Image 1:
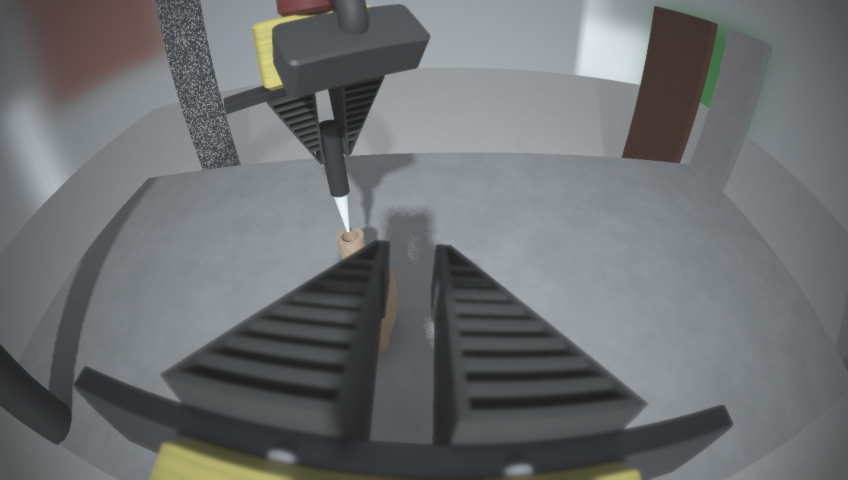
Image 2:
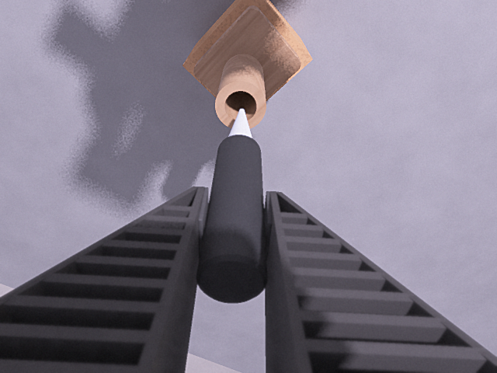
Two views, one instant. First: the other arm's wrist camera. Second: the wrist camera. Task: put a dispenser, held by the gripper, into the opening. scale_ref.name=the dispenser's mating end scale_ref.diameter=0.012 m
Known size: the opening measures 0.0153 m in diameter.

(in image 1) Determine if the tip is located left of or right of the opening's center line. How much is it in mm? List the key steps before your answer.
Tip at [348, 231], opening at [350, 236]
Gap along the axis ≈ 6.2 mm
Pushed straight in, it lands at [349, 236]
Its miss has a component of 0.7 px left
Scale that way ≈ 1.13 px/mm
Offset = 0.7 / 1.13 = 0.6 mm
Final answer: left, 0.6 mm
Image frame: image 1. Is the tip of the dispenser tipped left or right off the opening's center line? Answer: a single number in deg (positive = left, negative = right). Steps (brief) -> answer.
Tip at [348, 231]
50 mm back along its center line: [338, 182]
If it were straight, that would be at [338, 182]
The difference has a component of 0.2 px left
At about 1.27 px/mm, that's 0.2 / 1.27 = 0.2 mm
Its back end leans asin(0.2 / 50) = 0° that way
Final answer: 0
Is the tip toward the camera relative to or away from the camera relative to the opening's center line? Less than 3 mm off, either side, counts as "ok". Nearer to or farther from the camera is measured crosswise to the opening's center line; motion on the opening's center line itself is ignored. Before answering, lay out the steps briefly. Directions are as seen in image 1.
Image 1: tip at [348, 231], opening at [350, 236]
Image 2: tip at [241, 111], opening at [240, 106]
Let g be the gap along the axis, d the offset away from image 1's camera, and s the offset to the right in image 1
s ≈ -0.6 mm
In image 1 it looks 4.5 mm out along the axis: 0.77 g + 0.64 d = 4.5
In image 2 it looks 2.0 mm out along the axis: 0.36 g + 0.91 d - 0.2 s = 2.0
Solving: g = 6.1 mm, d = -0.4 mm
Final answer: ok
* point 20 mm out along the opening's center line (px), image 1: [346, 218]
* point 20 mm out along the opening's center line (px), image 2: [239, 123]
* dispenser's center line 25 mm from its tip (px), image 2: [240, 134]
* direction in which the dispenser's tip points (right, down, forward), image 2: [0.01, -0.56, 0.83]
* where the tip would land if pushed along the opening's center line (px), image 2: [242, 106]
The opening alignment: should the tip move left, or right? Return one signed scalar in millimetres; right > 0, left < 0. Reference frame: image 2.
-0.7
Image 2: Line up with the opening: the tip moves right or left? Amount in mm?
left, 0.7 mm
